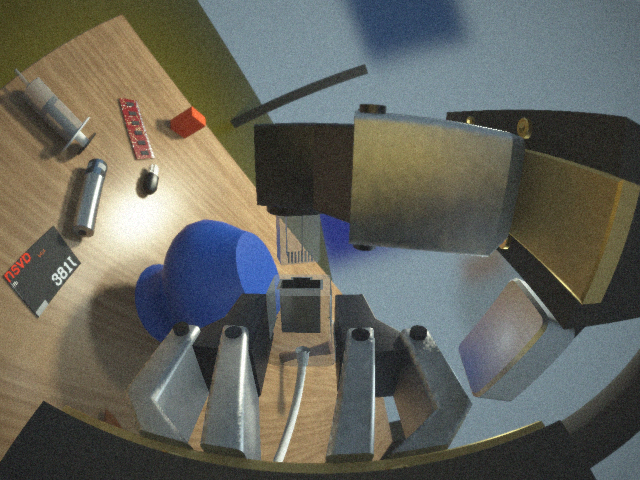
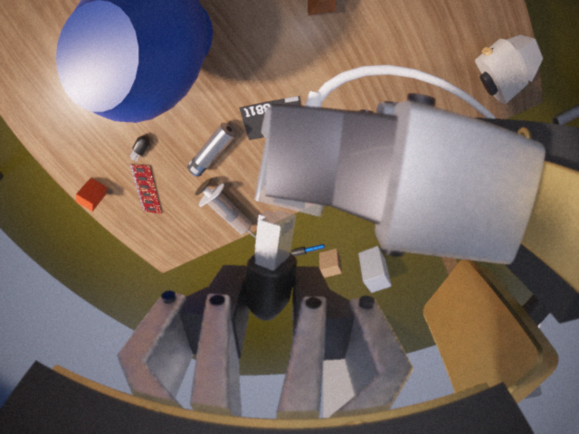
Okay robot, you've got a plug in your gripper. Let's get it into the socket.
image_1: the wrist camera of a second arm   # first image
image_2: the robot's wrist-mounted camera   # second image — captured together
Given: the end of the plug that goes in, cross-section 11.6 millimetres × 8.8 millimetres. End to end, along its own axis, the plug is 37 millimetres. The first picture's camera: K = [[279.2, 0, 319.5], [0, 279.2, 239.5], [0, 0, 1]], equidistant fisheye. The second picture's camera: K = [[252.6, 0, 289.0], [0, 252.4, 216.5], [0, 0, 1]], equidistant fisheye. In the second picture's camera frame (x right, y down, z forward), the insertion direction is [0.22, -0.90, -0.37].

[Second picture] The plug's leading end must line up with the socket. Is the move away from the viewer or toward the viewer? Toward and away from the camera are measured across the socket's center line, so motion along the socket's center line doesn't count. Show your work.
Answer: The second picture: leading end at (278, 217), socket at (291, 198)
The first picture: leading end at (297, 260), socket at (300, 284)
Let g be the gap along the axis, d the offset away from the second picture's camera, and s the offset to the right in the second picture
s ≈ -2.2 mm
In the second picture it looks 6.3 mm out along the axis: 0.95 g - 0.3 d = 6.3
In the first picture it looks -0.7 mm across the axis (right is positive): -0.99 d - 0.13 s = -0.7
Solving: g = 6.9 mm, d = 1.0 mm
Answer: Toward
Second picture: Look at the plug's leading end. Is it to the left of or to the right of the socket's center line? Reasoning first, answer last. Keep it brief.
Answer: Leading end at (278, 217), socket at (291, 198)
Gap along the axis ≈ 6.9 mm
Pushed straight in, it lands at (283, 195)
Its miss has a component of 7.8 px to the left
Scale that way ≈ 3.49 px/mm
Offset = 7.8 / 3.49 = 2.2 mm
Answer: Left
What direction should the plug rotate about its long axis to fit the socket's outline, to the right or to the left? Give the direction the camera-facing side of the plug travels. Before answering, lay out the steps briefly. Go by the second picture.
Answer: Across its leading end, its midline runs from (266, 213) to (292, 221)
Matched to the socket, that would run from (264, 214) to (293, 219)
So it's rolled about 18° to the left
Answer: Right
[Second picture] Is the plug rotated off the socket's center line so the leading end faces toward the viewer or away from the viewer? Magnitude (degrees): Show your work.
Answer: Leading end at (278, 217)
30 mm back along its center line: (268, 295)
If it were straight, that would be at (262, 293)
The difference has a component of 0.9 px toward the viewer
At about 1.79 px/mm, that's 0.9 / 1.79 = 0.5 mm
Its back end leans asin(0.5 / 30) = 1° that way, so its leading end points away from the viewer
Answer: Away, 1°
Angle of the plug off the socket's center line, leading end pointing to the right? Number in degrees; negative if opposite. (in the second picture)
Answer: -4
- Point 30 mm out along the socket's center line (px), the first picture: (299, 183)
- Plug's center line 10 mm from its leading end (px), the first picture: (297, 228)
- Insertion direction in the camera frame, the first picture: [0.00, 0.98, 0.21]
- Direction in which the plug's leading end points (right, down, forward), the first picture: [-0.01, 0.96, 0.29]
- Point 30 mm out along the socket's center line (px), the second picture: (271, 281)
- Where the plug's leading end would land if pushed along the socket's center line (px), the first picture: (298, 281)
